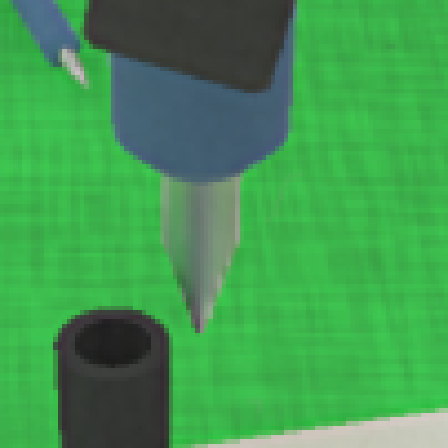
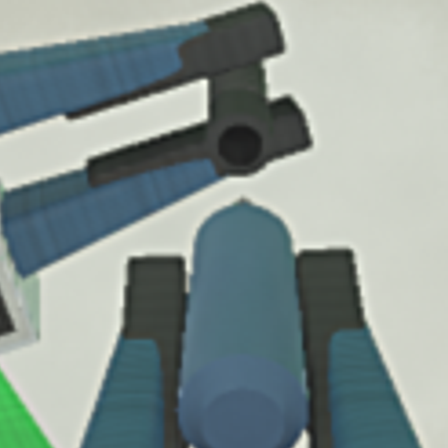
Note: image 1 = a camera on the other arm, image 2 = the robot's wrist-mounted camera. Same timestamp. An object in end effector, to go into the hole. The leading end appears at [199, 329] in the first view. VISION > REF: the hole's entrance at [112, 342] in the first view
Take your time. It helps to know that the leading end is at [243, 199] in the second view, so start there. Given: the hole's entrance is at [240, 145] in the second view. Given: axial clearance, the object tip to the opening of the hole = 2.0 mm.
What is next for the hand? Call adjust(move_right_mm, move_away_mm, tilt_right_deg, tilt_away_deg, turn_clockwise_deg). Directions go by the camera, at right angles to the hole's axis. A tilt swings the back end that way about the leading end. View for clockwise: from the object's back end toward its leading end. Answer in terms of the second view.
adjust(-0.1, -5.9, 1, 1, 0)
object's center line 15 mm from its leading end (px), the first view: [201, 131]
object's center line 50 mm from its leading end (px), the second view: [243, 412]
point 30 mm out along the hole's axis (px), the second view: [245, 246]
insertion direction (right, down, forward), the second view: [-0.03, -0.39, 0.92]
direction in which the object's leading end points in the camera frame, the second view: [-0.01, -0.38, 0.93]
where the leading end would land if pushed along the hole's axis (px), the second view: [243, 193]
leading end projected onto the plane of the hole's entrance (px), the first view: [199, 352]
